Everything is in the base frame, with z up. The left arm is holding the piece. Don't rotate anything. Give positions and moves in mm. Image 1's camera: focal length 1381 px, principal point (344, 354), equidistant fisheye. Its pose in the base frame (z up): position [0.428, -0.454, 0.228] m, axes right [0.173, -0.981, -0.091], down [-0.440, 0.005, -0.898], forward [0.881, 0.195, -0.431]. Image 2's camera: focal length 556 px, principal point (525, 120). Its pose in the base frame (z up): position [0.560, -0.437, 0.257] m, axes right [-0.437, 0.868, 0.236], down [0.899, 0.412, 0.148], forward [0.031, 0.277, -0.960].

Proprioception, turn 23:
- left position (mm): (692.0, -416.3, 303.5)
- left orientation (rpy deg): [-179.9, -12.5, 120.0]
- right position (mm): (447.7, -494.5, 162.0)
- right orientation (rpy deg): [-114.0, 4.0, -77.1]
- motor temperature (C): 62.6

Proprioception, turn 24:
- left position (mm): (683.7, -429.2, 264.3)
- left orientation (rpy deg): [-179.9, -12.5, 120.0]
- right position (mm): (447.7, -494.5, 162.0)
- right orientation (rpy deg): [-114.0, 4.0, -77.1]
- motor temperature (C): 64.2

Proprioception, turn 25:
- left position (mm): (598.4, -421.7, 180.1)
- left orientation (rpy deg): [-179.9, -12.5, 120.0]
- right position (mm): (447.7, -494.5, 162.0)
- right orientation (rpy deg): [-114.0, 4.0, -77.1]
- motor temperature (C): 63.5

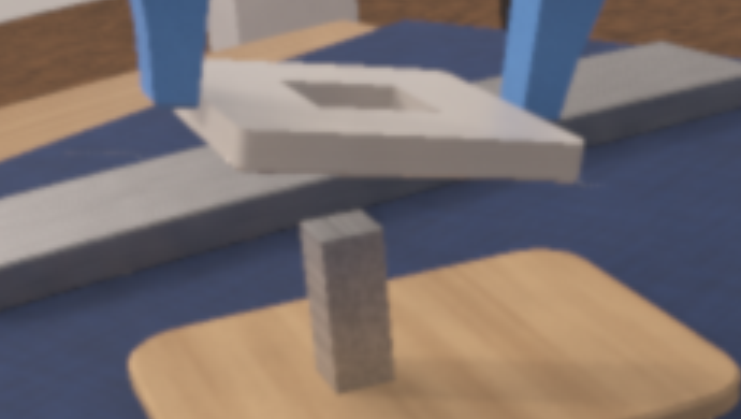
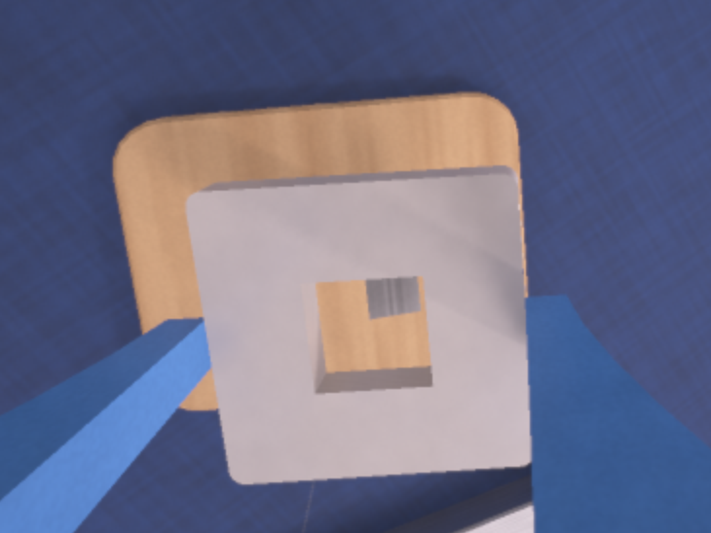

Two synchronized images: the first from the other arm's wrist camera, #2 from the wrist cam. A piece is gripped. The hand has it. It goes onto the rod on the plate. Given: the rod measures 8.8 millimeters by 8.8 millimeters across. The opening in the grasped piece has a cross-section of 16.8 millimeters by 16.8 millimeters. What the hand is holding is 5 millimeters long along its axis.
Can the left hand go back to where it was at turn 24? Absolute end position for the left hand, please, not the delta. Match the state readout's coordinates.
(683.7, -429.2, 264.3)
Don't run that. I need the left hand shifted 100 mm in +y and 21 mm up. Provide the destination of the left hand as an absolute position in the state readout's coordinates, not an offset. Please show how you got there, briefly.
Now at (598.4, -421.7, 180.1)
Move by (0.0, 100.0, 21.0)
x: 598.4 + 0.0 = 598.4
y: -421.7 + 100.0 = -321.7
z: 180.1 + 21.0 = 201.1
Final answer: (598.4, -321.7, 201.1)
